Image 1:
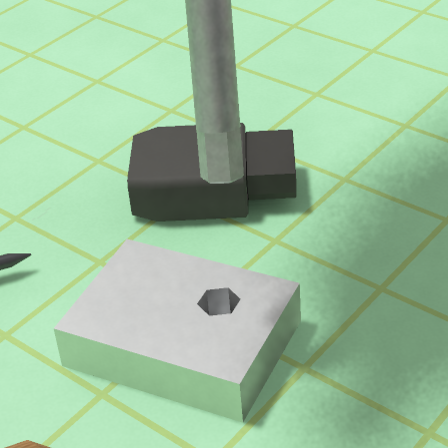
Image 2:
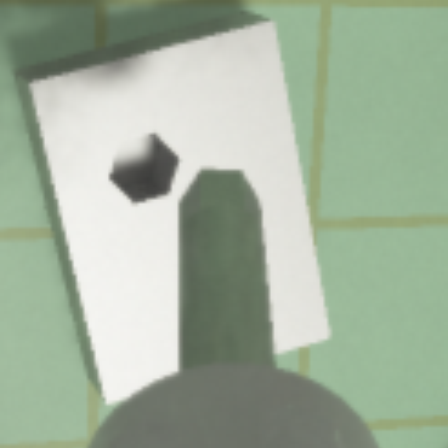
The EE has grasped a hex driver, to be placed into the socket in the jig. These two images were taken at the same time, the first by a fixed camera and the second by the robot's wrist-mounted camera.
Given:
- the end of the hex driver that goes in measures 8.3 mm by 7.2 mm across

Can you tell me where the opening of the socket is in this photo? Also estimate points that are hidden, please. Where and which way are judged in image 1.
x=218, y=301
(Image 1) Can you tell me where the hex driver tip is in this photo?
x=222, y=178
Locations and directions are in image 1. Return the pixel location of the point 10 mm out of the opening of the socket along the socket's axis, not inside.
x=215, y=265
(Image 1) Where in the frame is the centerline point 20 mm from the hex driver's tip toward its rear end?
x=214, y=75
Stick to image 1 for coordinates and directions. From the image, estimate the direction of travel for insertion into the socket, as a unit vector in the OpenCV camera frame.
[0.06, 0.81, 0.59]
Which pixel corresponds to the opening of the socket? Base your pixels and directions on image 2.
x=144, y=168
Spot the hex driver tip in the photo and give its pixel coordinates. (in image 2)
x=219, y=199
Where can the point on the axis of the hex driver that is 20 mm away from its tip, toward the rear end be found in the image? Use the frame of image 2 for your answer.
x=223, y=291
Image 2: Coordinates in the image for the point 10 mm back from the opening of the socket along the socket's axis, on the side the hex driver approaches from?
x=166, y=185
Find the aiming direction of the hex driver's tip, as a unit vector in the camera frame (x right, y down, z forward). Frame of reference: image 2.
[0.02, -0.53, 0.85]
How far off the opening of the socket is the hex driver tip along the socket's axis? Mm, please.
32.9 mm
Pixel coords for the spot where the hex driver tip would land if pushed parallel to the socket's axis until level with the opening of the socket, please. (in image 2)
x=139, y=141
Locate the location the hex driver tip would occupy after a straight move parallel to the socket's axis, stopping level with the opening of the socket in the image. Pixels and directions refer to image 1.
x=233, y=305
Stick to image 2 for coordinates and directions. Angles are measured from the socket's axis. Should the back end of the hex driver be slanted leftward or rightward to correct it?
It should be slanted rightward.
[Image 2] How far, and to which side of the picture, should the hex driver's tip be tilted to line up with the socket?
16° to the left
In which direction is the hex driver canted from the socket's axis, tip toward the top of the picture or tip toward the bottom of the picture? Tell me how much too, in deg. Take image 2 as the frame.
13 degrees up
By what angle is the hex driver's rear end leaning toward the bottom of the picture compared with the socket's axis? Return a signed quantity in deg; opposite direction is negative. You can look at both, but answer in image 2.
+13
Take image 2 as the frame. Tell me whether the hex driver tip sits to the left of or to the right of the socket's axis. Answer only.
left
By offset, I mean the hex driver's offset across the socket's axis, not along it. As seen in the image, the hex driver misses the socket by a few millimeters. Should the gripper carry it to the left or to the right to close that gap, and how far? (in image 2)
To the right, 0.6 mm
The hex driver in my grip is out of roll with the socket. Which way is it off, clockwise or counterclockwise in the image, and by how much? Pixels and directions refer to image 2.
Clockwise, by 11°.
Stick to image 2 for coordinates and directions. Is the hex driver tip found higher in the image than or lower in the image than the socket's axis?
higher
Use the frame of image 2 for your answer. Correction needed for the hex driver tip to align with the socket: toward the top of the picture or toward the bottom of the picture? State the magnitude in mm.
3.3 mm down
